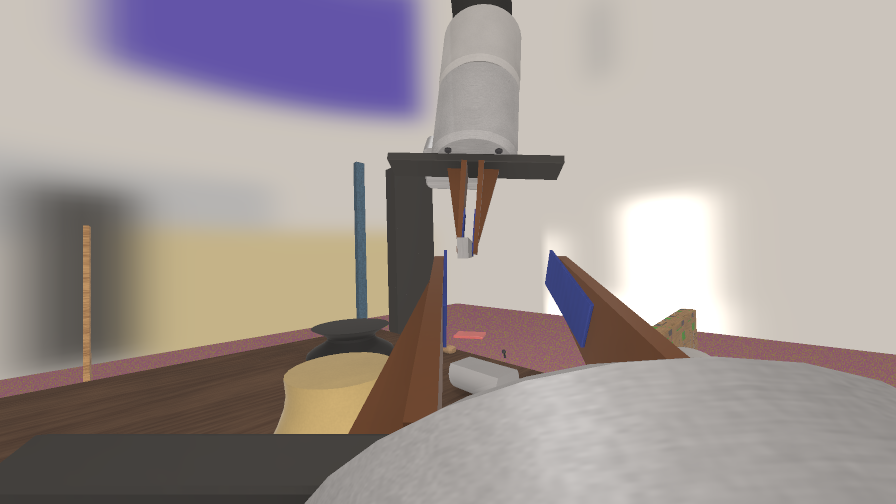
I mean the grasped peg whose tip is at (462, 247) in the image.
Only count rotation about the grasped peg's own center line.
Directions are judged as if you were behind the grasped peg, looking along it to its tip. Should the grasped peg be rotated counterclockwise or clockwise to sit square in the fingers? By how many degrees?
5 deg counterclockwise
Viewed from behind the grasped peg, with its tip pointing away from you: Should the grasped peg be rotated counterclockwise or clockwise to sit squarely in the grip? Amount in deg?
5 deg counterclockwise
